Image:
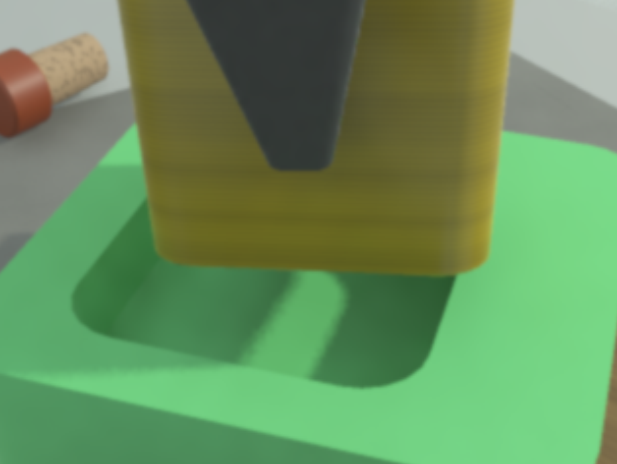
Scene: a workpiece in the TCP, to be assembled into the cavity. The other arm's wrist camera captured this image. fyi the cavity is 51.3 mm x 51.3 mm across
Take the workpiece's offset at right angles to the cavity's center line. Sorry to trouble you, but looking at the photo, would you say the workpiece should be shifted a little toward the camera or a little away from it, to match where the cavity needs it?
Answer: toward
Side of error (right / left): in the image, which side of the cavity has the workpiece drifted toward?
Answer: Right
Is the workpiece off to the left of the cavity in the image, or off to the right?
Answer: It's off to the right.
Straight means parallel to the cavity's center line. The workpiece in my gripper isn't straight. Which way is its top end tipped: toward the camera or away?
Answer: Away from the camera.
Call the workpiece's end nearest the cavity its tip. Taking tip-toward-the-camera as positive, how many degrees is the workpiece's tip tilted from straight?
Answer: 9 degrees
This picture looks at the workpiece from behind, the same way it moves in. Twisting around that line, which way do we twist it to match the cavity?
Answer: Clockwise.
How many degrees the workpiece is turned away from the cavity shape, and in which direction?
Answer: 9° counterclockwise
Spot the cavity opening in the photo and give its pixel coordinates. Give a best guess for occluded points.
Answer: (283, 255)
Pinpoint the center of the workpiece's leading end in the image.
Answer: (335, 204)
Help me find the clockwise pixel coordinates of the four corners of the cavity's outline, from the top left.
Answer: (186, 146), (483, 198), (413, 402), (45, 324)
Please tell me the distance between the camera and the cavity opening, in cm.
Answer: 14.3 cm
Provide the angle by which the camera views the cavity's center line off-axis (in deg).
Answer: 57°
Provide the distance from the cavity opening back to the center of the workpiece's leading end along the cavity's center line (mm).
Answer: 6.7 mm
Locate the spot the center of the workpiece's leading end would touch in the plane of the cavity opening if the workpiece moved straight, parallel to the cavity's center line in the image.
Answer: (333, 245)
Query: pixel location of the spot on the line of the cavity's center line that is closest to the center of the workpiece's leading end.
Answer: (283, 214)
